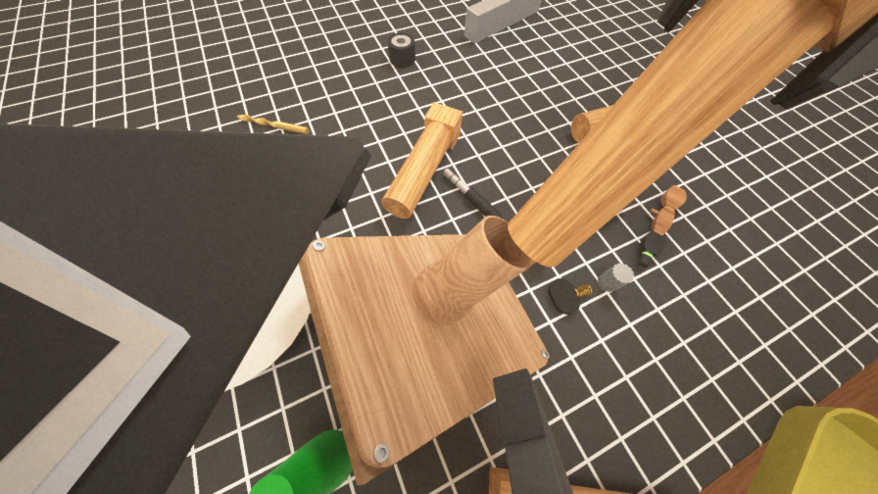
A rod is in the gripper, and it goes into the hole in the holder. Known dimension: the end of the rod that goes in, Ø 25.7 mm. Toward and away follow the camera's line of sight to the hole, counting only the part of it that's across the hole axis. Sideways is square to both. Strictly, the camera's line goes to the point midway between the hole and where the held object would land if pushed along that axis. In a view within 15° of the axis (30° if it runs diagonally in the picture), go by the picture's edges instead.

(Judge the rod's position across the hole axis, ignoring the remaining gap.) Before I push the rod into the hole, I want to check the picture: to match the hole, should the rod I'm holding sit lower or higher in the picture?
higher

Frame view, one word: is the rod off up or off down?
down

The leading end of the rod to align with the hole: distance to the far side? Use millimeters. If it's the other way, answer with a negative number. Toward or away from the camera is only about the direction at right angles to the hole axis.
6.5

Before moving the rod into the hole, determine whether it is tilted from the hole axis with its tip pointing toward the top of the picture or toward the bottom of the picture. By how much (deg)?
7.2 degrees down

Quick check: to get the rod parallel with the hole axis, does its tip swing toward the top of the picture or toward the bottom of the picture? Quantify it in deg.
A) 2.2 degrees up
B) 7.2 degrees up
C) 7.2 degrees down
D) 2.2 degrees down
B
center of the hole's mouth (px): (507, 241)
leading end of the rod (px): (533, 242)
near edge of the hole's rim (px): (494, 250)
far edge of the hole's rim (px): (518, 233)
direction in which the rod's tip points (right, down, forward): [-0.49, 0.65, 0.58]
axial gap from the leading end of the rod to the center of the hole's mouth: 12.3 mm
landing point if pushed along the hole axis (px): (512, 258)
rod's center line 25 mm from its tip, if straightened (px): (586, 202)
